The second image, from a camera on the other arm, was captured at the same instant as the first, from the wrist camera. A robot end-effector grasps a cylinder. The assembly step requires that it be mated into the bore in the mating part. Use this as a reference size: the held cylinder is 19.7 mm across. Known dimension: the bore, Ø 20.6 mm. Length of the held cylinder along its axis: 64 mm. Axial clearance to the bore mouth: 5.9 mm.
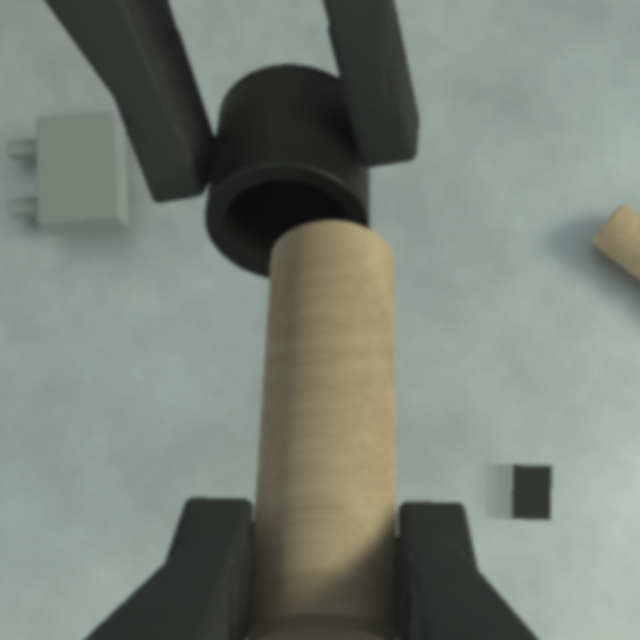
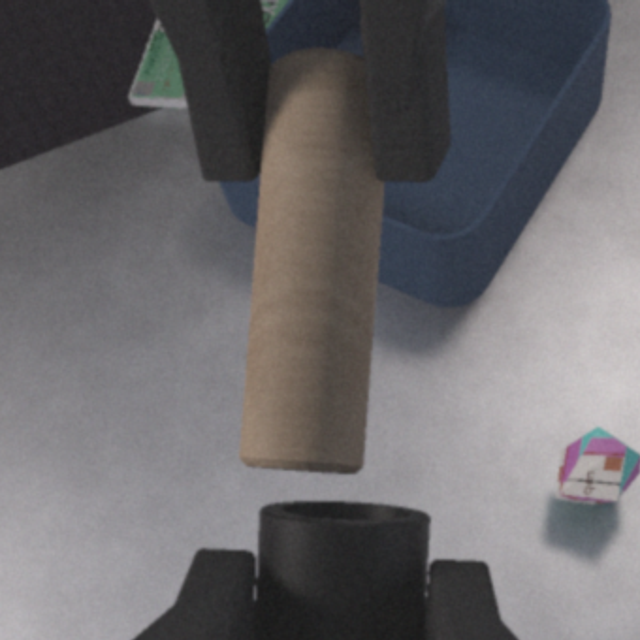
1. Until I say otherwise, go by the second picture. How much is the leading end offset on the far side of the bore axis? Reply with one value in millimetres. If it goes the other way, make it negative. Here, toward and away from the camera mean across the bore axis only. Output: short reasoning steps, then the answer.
The second picture: leading end at (301, 470), bore at (345, 510)
The first picture: leading end at (333, 254), bore at (287, 227)
Let g be the gap along the axis, d the offset away from the second picture's camera, and s the offset to the right in the second picture
s ≈ -7.3 mm
In the second picture it looks 6.1 mm out along the axis: 0.99 g + 0.13 d = 6.1
In the first picture it looks 3.7 mm out along the axis: 0.7 g + 0.66 d + 0.27 s = 3.7
Solving: g = 5.8 mm, d = 2.4 mm
Answer: +2.4
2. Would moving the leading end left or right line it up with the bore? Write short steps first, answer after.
Leading end at (301, 470), bore at (345, 510)
Gap along the axis ≈ 5.9 mm
Pushed straight in, it lands at (299, 507)
Its miss has a component of 46.2 px left
Scale that way ≈ 6.35 px/mm
Offset = 46.2 / 6.35 = 7.3 mm
Answer: Right
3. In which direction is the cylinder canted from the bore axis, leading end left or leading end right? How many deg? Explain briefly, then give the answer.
Leading end at (301, 470)
50 mm back along its center line: (324, 159)
If it were straight, that would be at (315, 148)
The difference has a component of 9.1 px right
At about 6.38 px/mm, that's 9.1 / 6.38 = 1.4 mm
Its rear end leans asin(1.4 / 50) = 2° that way, so its leading end points left
Answer: Left, 2°
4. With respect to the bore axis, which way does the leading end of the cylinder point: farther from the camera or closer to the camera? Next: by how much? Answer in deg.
Closer, 6°
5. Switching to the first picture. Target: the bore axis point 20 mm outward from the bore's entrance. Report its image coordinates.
(280, 320)
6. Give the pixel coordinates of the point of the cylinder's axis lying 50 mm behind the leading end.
(324, 546)
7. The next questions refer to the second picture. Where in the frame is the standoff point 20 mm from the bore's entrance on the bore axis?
(351, 383)
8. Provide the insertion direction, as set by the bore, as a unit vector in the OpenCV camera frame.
[-0.05, 1.00, 0.07]
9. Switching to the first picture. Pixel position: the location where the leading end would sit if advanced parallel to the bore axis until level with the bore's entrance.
(334, 228)
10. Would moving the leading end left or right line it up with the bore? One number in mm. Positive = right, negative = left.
-7.6
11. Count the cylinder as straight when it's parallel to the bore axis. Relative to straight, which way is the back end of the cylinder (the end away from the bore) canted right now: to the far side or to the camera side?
Far side
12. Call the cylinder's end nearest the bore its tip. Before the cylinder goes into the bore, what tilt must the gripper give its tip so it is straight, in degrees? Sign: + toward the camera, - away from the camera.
-6°
